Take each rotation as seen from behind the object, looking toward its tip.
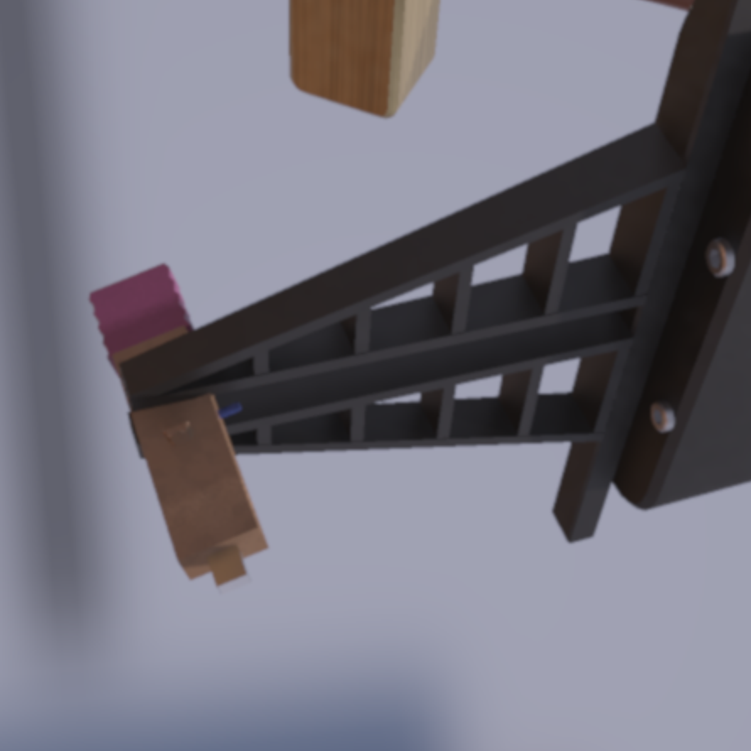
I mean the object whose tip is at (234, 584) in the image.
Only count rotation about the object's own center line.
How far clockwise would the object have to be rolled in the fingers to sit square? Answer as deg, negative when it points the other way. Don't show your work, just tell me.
-14
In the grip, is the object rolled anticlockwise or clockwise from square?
Clockwise
